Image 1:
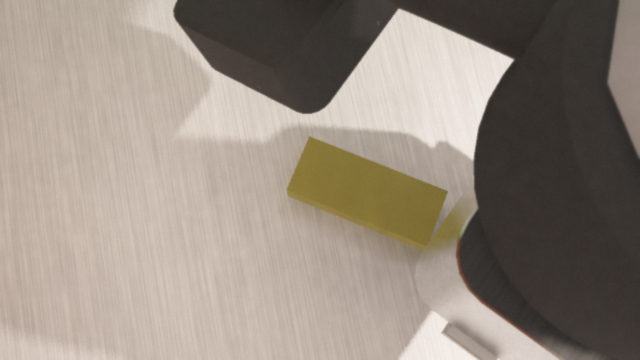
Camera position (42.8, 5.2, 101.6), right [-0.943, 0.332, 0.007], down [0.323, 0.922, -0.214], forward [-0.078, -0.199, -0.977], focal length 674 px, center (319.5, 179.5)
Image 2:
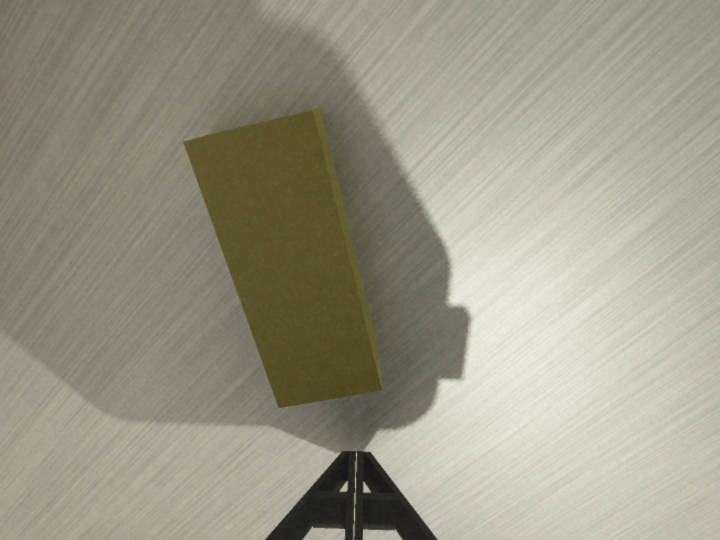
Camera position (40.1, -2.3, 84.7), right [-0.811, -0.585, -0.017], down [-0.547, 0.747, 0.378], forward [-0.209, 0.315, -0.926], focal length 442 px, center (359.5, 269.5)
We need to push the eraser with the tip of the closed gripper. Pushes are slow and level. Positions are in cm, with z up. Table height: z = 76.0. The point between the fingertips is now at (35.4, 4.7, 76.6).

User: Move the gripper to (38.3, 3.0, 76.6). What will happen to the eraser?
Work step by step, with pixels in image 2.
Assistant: The push goes from (356, 465) to (293, 357).
In image 2, it goes mostly up.
The center of mass is at (298, 267).
The push's line passes left of the center of mass.
Pushing up, left of the center of mass, turns it clockwise.
Answer: It slides, and turns clockwise by about 15° (seen from above).
